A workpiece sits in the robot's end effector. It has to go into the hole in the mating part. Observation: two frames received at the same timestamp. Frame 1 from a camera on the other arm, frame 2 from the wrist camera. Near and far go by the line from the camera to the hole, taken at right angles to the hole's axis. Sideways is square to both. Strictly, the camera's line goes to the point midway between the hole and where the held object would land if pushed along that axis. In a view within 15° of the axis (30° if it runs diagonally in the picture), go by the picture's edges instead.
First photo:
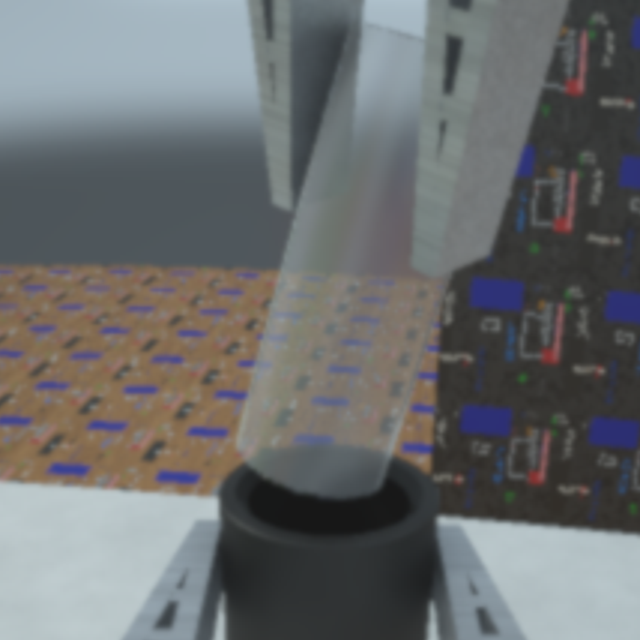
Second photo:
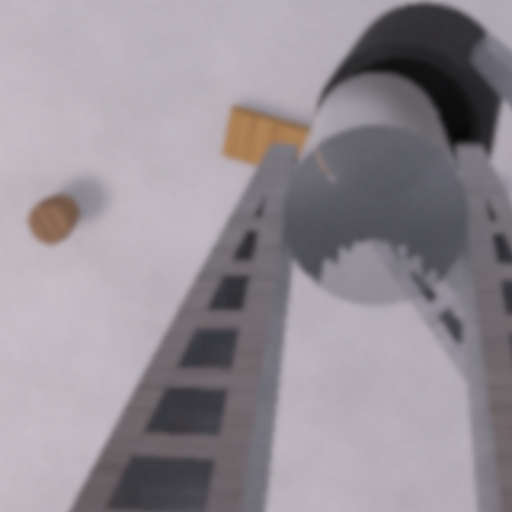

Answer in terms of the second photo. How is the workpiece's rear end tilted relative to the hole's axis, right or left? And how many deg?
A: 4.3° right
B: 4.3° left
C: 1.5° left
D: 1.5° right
A

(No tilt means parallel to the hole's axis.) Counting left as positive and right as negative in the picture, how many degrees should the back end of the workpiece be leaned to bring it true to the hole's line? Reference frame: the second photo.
4.3°

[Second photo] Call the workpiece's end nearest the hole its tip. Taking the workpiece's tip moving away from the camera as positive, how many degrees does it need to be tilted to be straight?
-13.9°

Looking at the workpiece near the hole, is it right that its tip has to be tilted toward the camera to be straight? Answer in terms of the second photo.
Yes
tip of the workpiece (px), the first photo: (308, 463)
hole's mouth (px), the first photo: (329, 489)
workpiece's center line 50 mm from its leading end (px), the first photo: (394, 176)
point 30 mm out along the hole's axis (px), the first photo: (332, 316)
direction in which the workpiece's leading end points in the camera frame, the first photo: [-0.27, 0.83, 0.49]
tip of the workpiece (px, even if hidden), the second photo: (376, 135)
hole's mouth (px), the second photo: (403, 132)
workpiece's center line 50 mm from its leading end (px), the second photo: (376, 185)
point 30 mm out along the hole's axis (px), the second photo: (378, 188)
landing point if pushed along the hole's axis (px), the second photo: (379, 130)
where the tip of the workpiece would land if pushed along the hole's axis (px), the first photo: (308, 479)

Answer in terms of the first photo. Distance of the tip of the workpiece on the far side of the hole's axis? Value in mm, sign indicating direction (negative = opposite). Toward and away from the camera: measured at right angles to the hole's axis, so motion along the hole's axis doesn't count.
3.5
